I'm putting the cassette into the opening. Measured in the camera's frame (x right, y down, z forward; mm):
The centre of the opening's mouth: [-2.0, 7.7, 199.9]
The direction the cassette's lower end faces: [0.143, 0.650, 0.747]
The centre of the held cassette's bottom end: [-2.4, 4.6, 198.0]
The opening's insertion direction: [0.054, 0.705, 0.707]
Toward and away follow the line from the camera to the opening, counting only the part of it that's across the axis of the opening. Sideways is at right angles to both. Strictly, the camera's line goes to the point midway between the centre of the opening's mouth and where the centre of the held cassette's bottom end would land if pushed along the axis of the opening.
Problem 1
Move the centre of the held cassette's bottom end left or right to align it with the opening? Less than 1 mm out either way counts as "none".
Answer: none
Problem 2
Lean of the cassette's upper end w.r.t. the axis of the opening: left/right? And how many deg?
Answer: 5° left
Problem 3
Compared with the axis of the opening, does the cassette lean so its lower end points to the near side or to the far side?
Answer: far side
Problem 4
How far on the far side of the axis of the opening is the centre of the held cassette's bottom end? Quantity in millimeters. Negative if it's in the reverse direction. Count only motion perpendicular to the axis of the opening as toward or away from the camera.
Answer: 1
